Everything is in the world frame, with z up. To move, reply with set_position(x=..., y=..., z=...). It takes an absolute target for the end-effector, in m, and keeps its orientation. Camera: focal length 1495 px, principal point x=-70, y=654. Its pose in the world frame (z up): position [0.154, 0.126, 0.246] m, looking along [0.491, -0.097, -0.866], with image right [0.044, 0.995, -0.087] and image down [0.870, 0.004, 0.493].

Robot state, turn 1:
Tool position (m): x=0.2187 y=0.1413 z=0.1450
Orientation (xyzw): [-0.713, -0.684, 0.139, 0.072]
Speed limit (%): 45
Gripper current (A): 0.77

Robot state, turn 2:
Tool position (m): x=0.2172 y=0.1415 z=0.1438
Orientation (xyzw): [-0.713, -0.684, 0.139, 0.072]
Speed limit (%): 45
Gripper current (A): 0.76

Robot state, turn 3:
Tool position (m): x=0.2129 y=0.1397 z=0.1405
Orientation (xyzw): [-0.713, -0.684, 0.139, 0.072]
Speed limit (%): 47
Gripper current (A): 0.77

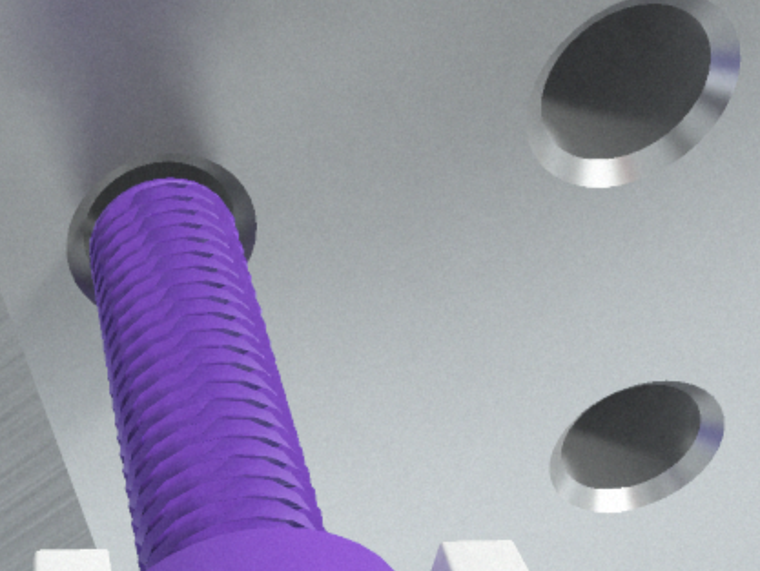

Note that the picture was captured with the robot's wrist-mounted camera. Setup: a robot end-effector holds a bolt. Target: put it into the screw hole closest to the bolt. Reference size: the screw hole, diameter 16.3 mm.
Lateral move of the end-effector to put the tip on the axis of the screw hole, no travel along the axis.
set_position(x=0.2129, y=0.1397, z=0.1405)

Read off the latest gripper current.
0.77 A

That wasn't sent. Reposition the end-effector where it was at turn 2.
set_position(x=0.2172, y=0.1415, z=0.1438)
